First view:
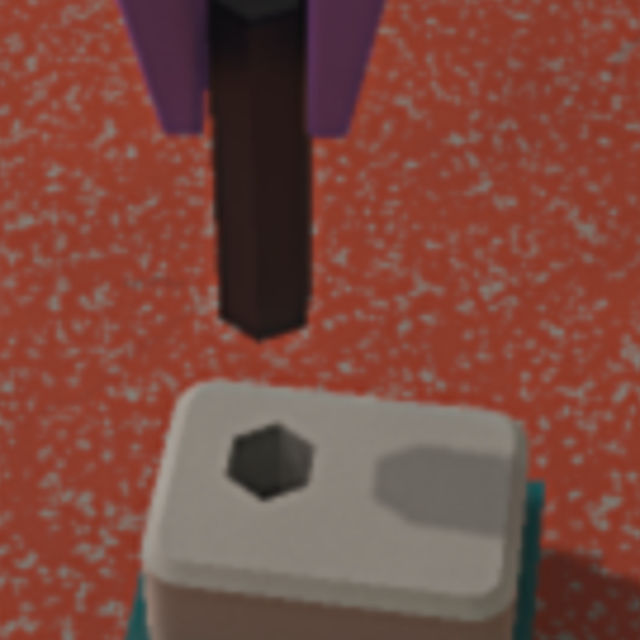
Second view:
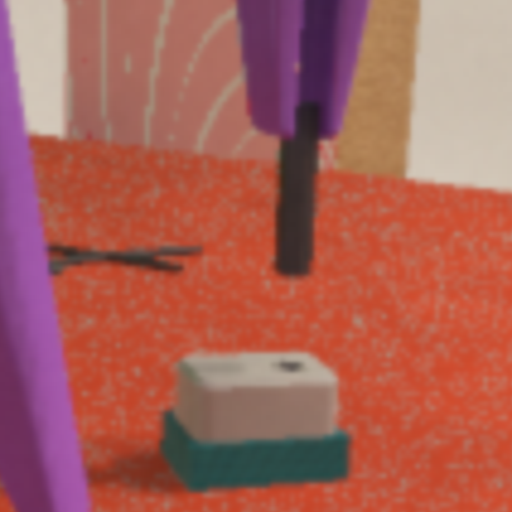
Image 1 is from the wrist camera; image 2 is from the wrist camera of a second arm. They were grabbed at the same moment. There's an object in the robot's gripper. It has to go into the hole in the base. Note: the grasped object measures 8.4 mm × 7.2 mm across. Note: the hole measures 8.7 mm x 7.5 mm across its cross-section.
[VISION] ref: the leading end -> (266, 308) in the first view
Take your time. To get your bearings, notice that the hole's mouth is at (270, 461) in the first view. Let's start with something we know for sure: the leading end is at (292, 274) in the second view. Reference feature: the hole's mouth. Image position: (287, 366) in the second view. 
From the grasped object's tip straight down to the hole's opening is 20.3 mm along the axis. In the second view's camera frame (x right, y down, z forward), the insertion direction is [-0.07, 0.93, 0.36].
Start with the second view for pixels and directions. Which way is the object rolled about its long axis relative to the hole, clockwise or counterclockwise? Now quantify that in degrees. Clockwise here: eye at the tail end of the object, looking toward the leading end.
0 degrees

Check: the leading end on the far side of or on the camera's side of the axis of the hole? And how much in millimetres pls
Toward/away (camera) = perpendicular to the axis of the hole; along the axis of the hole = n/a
Camera's side, 0.1 mm
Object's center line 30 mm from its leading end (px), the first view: (260, 40)
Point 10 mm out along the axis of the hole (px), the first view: (268, 389)
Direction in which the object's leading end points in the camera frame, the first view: [-0.01, 0.75, 0.66]
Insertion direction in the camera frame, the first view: [-0.01, 0.75, 0.66]
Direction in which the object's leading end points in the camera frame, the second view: [-0.07, 0.93, 0.36]
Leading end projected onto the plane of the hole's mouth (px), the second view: (287, 366)
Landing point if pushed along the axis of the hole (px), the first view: (270, 460)
